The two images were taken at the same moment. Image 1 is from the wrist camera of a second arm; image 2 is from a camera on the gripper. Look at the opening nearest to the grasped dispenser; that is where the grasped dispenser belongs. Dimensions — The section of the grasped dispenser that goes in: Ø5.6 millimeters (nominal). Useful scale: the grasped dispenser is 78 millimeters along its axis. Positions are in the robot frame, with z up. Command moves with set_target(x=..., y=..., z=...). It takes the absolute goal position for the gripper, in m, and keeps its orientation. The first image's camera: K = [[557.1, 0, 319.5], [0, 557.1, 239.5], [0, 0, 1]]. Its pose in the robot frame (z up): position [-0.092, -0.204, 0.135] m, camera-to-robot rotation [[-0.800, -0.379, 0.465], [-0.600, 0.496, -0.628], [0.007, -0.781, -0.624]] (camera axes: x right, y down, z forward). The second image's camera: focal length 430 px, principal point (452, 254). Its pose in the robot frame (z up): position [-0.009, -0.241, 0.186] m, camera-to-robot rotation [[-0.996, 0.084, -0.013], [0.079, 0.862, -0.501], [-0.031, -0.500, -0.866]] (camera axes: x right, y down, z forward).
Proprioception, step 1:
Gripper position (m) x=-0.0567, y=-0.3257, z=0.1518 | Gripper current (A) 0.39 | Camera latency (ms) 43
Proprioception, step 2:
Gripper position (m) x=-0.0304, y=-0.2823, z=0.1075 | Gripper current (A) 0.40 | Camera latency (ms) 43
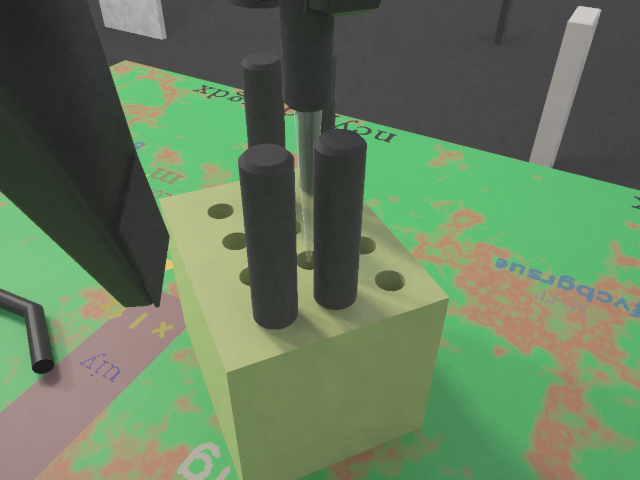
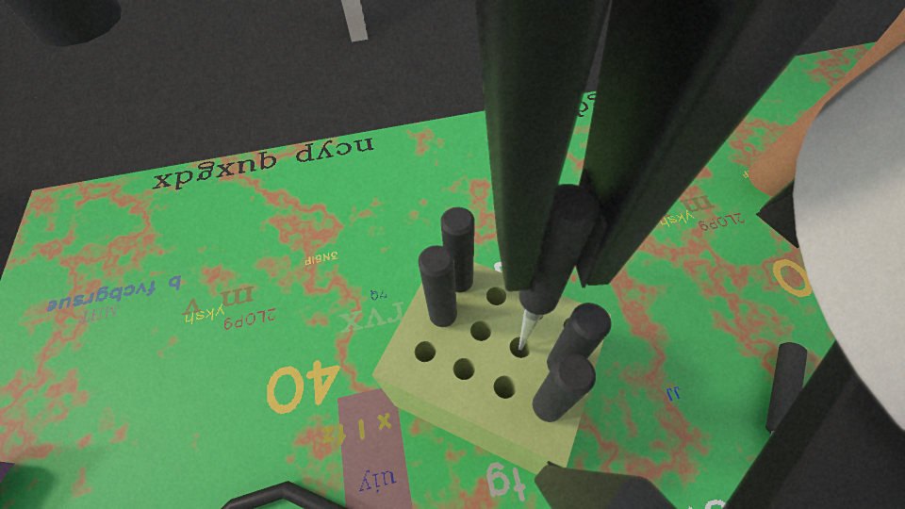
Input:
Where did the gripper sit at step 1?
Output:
x=-0.0567, y=-0.3257, z=0.1518

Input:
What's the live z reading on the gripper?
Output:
0.1075 m
